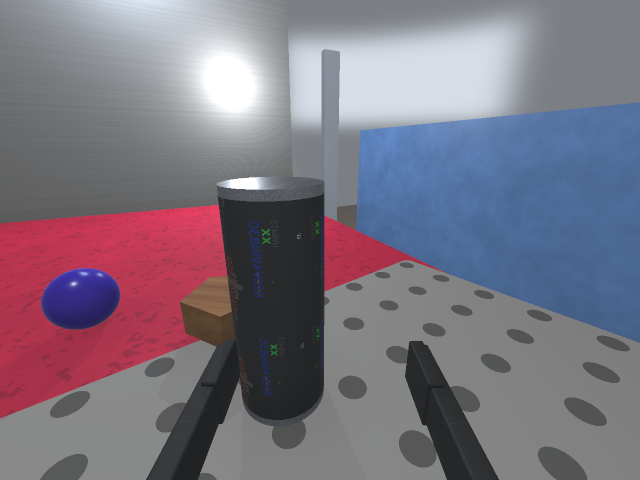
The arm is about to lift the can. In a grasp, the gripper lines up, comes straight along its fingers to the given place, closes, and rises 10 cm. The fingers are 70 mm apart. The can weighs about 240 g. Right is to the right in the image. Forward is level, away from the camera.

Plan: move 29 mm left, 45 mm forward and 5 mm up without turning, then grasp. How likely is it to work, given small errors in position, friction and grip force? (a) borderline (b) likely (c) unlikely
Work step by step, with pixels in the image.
Open fingertips: (208, 292) and (331, 292)
Their height above the table: 72 mm
Way in: clear.
The fingers overlap it by 24 mm from their tips.
Width at the pads: 52 mm
Once gripped, the pads press on it about 10° from head-on.
Weight: about 240 g
Center of mass: (278, 298)
The pads can hold that.
Answer: b

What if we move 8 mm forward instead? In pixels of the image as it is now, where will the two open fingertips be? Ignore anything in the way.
(243, 344) and (401, 345)

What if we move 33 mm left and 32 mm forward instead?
(194, 313) and (326, 314)
